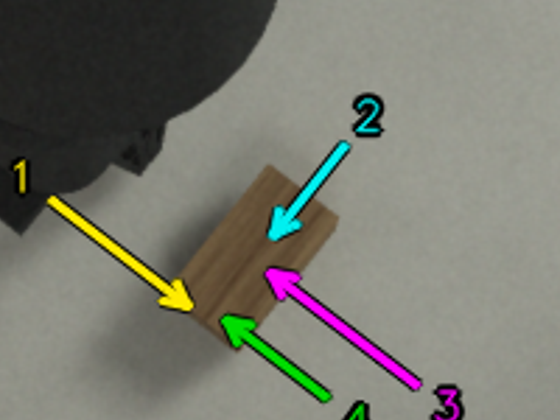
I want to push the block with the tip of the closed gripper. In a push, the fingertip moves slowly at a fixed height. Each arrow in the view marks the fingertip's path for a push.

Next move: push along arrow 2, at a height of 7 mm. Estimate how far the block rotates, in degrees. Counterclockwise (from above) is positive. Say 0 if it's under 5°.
0
